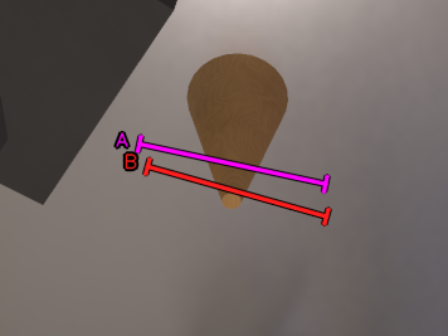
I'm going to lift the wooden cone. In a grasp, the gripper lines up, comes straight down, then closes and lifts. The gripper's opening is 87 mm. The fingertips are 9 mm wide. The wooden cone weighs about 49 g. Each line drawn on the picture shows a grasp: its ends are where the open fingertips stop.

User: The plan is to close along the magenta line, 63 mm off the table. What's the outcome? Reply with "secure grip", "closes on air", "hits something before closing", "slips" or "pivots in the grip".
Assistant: secure grip
